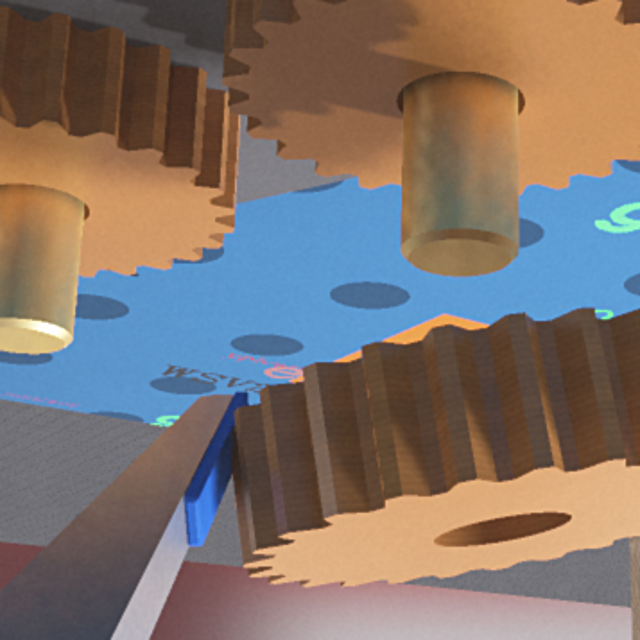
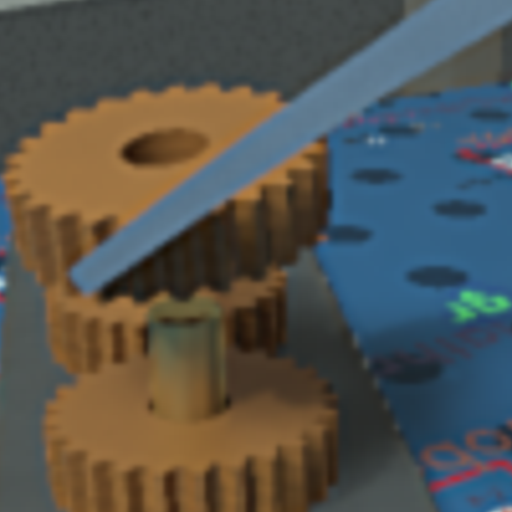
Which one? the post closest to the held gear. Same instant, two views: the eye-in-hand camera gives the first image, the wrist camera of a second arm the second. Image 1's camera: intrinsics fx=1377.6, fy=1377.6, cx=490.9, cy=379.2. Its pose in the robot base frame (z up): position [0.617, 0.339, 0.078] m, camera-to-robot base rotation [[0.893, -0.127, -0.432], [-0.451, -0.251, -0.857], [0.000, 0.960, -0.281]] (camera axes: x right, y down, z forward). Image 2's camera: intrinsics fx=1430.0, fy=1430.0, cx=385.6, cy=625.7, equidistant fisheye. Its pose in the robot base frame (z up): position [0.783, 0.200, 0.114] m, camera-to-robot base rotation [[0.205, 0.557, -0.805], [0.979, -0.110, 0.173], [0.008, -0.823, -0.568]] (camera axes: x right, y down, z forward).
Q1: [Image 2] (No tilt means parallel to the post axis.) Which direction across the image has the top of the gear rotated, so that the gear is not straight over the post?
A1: Left

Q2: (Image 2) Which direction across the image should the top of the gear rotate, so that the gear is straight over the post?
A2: Right

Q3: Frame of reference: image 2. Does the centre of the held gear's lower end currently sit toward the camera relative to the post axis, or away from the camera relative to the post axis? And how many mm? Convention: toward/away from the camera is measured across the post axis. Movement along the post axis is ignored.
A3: Toward, 2.0 mm

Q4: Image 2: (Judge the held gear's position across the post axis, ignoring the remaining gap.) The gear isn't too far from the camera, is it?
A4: No, it isn't.

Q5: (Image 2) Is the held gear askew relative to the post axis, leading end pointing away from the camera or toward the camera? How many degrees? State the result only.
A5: Away, 9.2°

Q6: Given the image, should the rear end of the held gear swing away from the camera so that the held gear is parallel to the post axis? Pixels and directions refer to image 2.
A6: Yes

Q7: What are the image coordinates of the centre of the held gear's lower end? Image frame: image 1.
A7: [479, 400]

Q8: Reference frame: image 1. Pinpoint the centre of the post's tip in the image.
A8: [459, 258]

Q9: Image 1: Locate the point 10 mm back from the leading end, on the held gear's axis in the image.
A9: [496, 491]

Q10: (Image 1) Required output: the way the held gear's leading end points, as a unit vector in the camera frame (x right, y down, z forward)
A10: [-0.17, -0.94, 0.28]

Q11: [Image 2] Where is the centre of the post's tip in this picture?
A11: [183, 306]

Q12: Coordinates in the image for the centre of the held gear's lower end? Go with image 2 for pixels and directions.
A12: [174, 223]

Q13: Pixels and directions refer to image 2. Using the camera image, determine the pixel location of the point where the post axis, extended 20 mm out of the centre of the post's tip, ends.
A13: [177, 197]

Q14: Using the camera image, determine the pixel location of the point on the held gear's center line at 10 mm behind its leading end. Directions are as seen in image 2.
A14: [167, 170]

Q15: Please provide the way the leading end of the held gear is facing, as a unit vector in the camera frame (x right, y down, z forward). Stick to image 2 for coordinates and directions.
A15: [0.04, 0.72, 0.70]

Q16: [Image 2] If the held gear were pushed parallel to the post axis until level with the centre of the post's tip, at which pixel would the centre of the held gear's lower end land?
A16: [179, 311]

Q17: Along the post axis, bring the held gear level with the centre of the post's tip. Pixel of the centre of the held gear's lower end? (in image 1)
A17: [480, 258]
